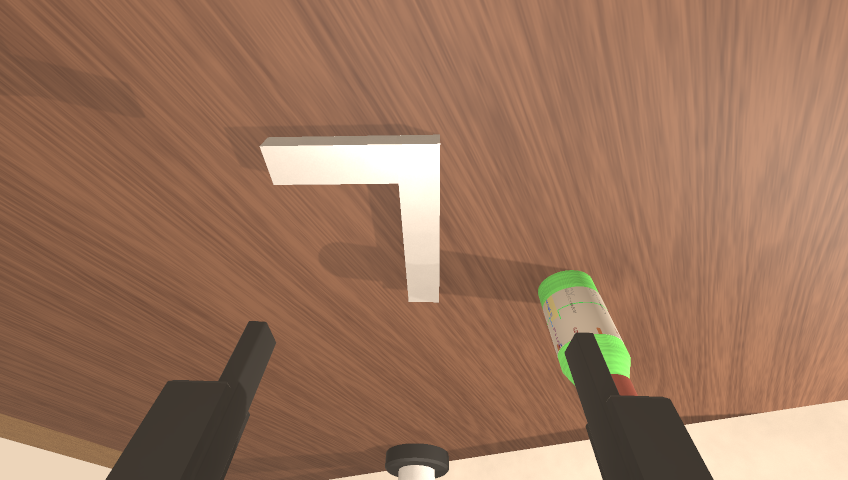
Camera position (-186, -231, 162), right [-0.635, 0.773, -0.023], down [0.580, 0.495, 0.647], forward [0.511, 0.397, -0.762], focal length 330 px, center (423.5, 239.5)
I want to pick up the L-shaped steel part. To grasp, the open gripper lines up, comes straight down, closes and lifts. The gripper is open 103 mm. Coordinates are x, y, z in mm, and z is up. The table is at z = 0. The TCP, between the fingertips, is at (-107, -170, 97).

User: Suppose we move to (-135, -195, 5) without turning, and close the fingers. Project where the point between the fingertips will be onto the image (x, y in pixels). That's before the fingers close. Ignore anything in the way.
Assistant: (422, 127)

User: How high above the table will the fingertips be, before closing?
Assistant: 5 mm

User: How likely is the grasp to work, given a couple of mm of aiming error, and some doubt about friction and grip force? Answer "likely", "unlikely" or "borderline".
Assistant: unlikely
